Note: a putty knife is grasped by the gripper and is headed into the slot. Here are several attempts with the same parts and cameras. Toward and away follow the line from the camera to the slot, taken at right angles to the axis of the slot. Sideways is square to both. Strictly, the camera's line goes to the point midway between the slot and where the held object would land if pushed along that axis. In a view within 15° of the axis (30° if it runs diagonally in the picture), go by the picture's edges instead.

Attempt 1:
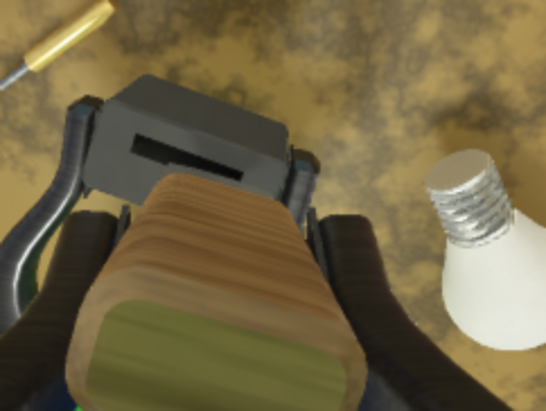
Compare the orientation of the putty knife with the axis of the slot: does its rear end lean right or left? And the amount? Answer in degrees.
1° right
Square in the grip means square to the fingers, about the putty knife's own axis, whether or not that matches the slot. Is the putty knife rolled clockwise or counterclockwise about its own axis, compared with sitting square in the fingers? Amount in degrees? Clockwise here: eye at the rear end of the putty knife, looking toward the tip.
16° clockwise
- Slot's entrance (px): [186, 162]
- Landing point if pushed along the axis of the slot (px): [220, 174]
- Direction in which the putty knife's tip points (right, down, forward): [-0.02, -0.21, 0.98]
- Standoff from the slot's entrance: 3 mm

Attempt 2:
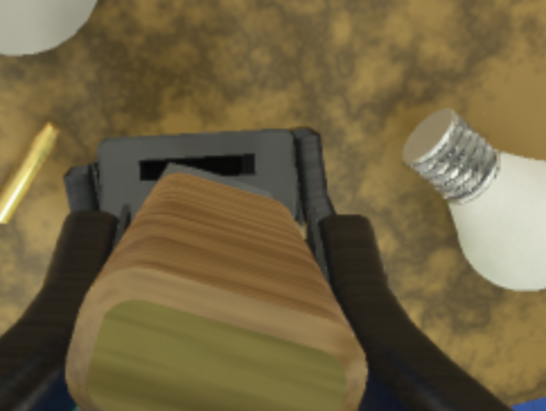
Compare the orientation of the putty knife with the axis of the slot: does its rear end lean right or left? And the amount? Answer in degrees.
4° left
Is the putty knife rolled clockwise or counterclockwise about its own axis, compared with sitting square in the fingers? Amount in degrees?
16° clockwise
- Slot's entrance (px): [197, 167]
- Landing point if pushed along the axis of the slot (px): [219, 177]
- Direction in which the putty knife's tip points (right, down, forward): [-0.02, -0.21, 0.98]
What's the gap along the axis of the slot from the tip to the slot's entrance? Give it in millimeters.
Unclear from nearly end-on: about 0 to 8 mm. A look from the side would help.

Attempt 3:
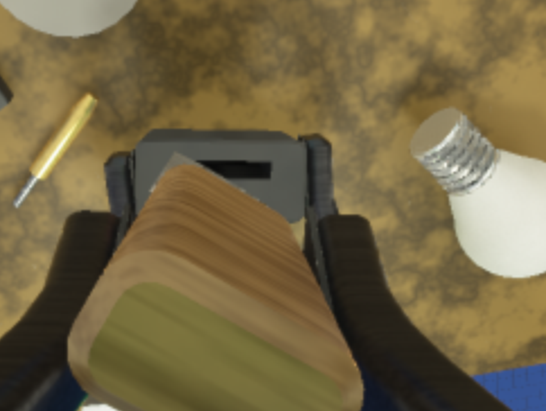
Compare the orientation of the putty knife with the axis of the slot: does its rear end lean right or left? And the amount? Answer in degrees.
2° left
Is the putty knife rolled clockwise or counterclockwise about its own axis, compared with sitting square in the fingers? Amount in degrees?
30° clockwise
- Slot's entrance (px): [221, 169]
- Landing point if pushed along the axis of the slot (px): [216, 165]
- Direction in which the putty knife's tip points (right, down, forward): [-0.02, -0.21, 0.98]
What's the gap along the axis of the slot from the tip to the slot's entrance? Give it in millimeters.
Unclear from nearly end-on: about 14 to 37 mm. A look from the side would help.

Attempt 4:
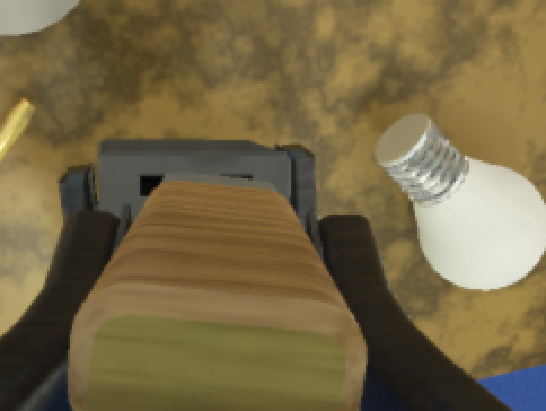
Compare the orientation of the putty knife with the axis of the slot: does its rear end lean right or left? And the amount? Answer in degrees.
8° left
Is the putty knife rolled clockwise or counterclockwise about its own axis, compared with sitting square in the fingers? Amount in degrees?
5° clockwise
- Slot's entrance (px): [196, 185]
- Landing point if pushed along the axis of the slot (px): [217, 175]
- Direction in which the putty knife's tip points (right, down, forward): [-0.02, -0.21, 0.98]
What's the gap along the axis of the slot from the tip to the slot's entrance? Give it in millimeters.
Unclear from nearly end-on: about 0 to 10 mm. A look from the side would help.
